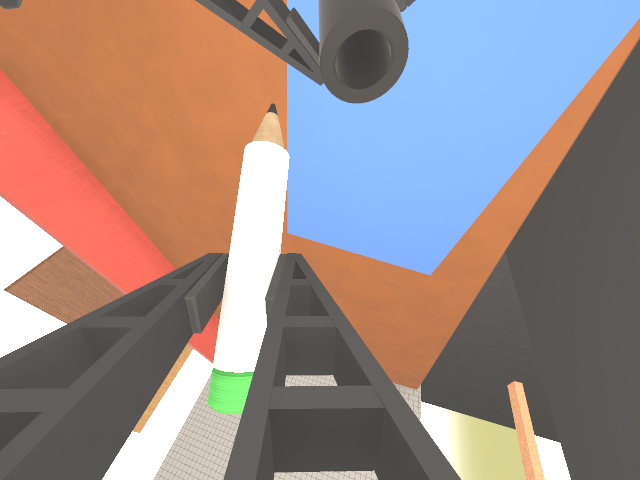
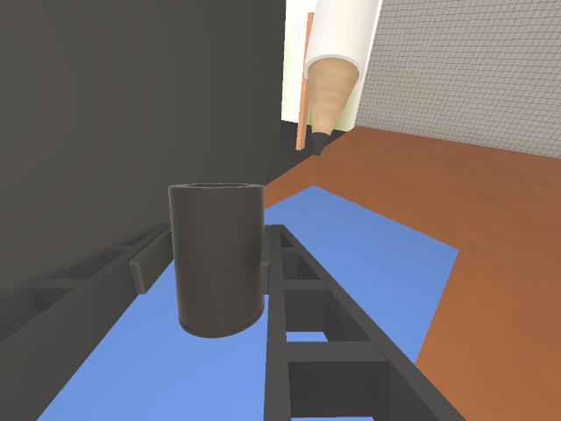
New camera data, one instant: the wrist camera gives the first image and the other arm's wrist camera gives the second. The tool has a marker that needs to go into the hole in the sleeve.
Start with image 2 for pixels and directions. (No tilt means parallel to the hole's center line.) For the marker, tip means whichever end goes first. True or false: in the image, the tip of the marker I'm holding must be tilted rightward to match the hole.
True
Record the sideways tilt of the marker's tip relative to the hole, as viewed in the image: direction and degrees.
Left, 11°
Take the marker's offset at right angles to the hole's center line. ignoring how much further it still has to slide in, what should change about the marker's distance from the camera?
make it farther
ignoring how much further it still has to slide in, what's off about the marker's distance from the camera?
it's too close
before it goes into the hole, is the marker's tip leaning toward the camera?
yes
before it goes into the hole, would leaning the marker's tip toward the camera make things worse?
yes
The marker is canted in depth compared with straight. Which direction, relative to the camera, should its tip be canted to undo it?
Away from the camera
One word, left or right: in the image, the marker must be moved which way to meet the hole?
left
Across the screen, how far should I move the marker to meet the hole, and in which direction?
27.7 mm to the left
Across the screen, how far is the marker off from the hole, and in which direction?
27.7 mm to the right
